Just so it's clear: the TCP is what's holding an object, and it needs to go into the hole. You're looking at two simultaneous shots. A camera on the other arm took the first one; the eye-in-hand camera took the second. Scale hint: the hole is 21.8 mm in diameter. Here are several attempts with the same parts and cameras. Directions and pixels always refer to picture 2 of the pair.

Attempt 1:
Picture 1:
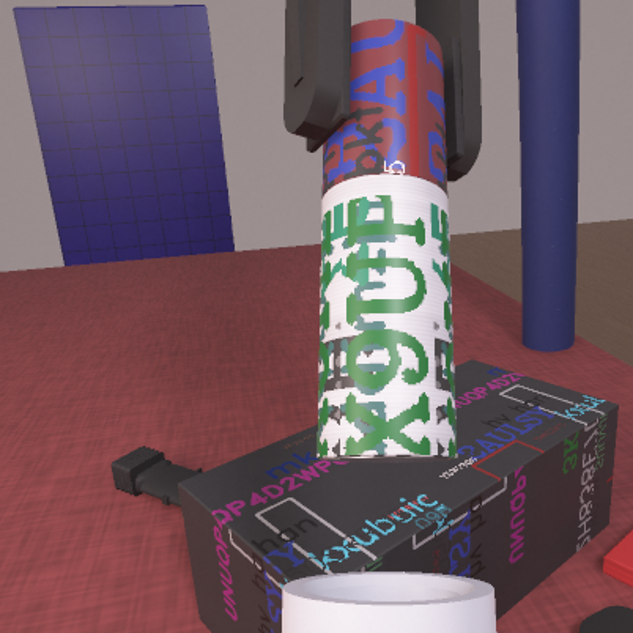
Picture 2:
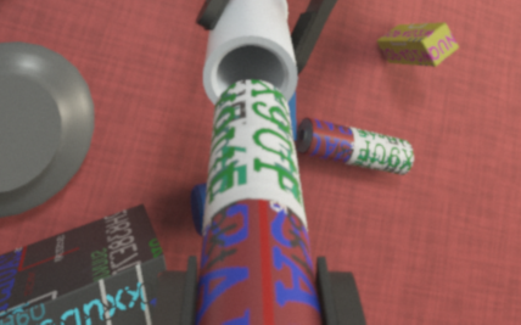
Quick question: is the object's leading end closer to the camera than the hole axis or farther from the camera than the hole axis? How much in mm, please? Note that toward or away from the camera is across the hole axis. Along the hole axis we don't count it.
0.0 mm

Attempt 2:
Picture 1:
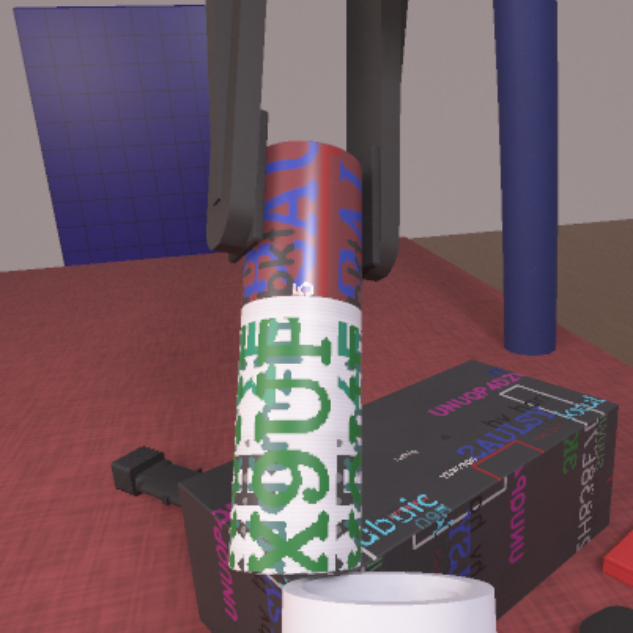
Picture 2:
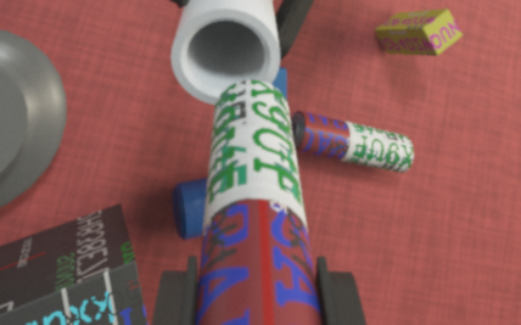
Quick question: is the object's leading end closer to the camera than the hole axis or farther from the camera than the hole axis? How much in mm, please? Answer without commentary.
Farther, 15.9 mm
